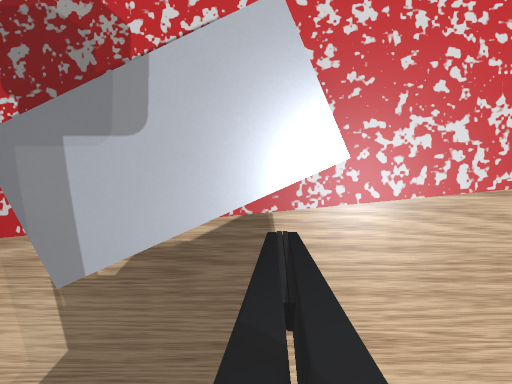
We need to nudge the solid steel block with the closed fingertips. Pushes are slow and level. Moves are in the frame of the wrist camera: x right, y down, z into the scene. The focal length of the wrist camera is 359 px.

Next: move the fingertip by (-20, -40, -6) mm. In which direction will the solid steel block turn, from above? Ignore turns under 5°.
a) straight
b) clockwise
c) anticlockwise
c
